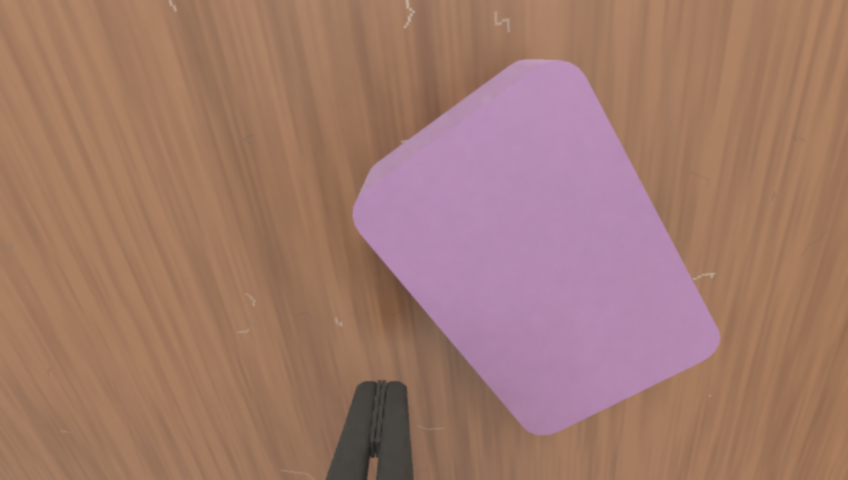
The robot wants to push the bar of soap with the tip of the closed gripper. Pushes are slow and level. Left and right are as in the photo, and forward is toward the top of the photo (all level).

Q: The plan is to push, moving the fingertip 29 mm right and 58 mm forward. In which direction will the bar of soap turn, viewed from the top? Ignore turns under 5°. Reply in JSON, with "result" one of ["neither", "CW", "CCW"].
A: {"result": "CW"}

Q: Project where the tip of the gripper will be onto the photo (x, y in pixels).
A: [511, 171]

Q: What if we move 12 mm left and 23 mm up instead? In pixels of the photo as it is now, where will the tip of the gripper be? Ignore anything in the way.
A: [316, 466]

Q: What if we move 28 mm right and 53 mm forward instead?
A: [502, 191]

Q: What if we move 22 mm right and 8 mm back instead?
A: [463, 408]
